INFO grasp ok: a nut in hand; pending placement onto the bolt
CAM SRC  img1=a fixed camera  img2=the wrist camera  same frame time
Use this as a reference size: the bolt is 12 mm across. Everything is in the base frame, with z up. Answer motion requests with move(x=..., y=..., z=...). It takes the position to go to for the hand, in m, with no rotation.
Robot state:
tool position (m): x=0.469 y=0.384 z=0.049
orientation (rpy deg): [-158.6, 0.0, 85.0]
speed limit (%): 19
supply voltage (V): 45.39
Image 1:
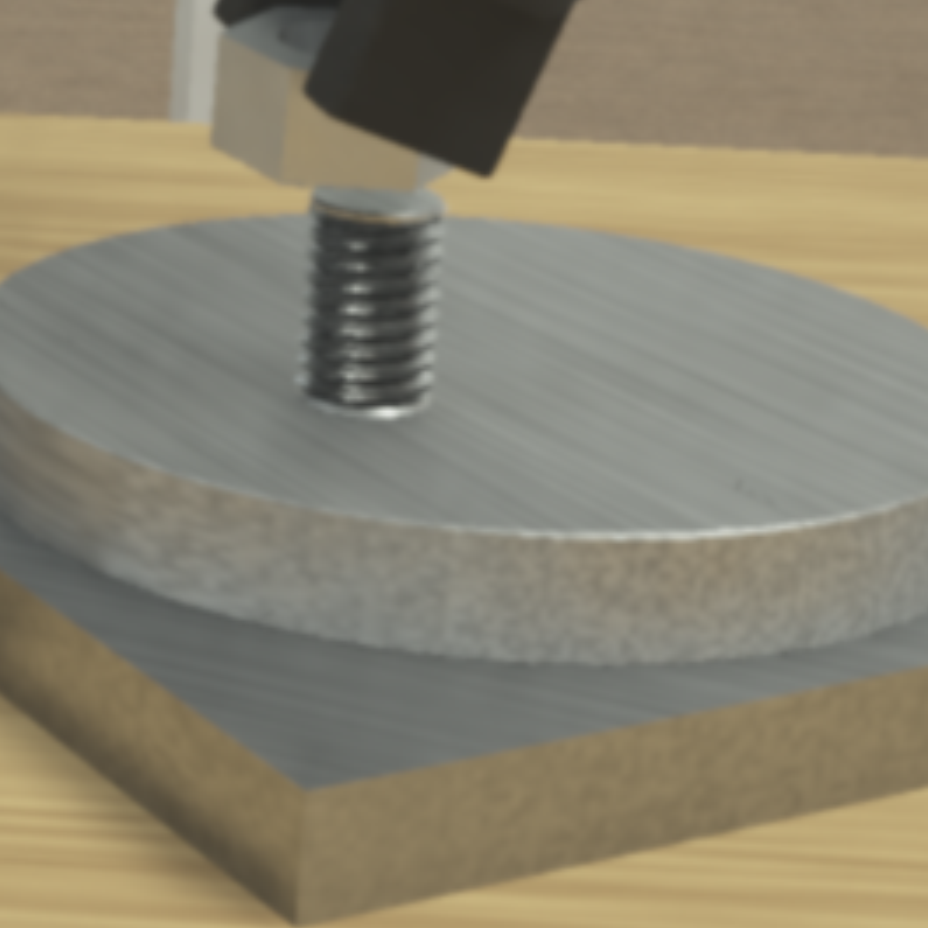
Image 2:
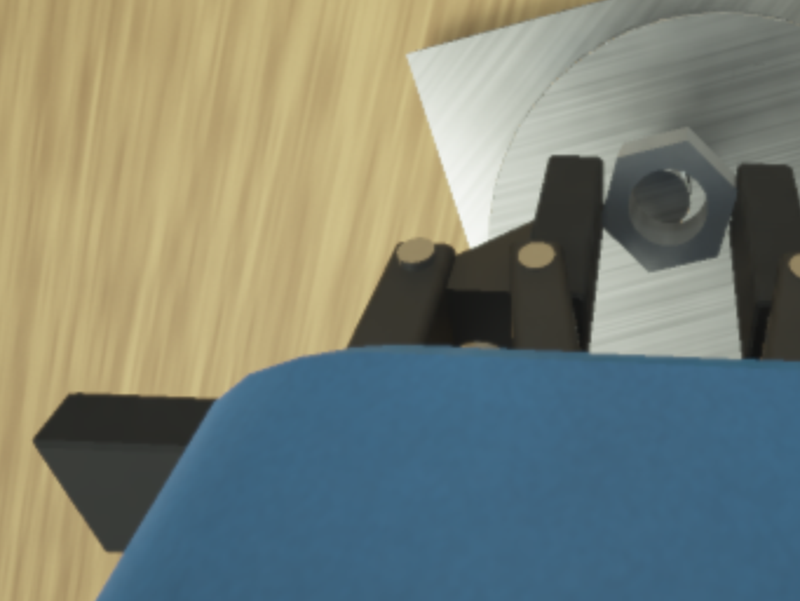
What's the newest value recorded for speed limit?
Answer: 19%

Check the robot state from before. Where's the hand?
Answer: x=0.469 y=0.384 z=0.049
